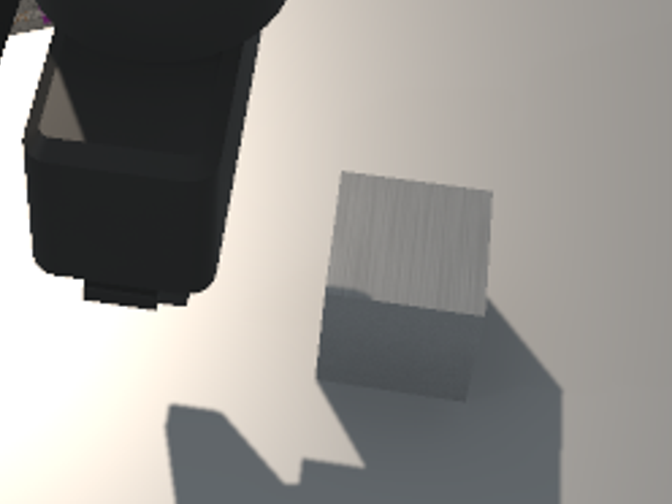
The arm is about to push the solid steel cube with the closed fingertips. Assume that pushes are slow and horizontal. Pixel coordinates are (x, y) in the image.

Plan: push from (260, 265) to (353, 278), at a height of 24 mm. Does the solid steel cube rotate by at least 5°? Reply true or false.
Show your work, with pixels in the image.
In the image, it goes mostly right.
The center of mass is at (403, 286).
The push's line passes through the center of mass.
Pushing right, through the center of mass, slides it with almost no turn.
Answer: false
